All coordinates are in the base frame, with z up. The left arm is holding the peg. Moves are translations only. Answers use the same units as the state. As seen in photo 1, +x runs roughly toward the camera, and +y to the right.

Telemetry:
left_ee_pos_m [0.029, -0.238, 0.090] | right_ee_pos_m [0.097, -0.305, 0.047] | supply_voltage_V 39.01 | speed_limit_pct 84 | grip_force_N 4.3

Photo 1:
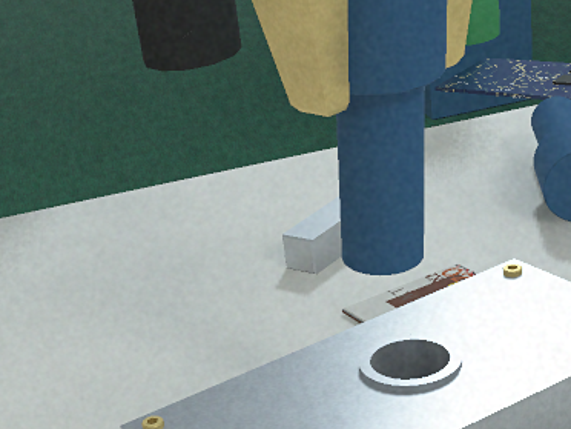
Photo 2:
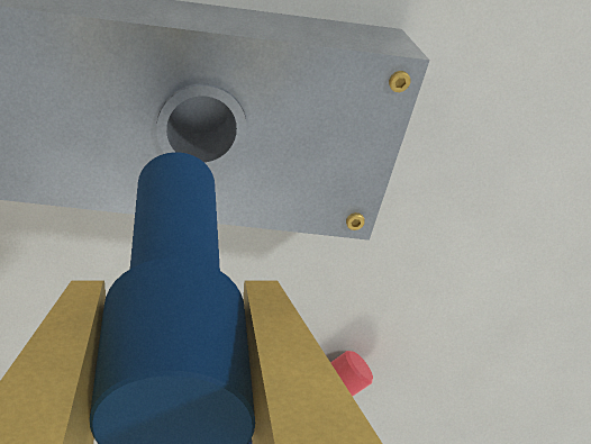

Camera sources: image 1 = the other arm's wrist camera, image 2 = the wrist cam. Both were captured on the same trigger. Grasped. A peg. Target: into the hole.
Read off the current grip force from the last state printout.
4.3 N
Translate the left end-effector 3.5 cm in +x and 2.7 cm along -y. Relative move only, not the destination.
[0.035, -0.027, 0.000]
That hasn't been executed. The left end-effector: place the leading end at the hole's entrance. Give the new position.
[0.025, -0.234, 0.063]
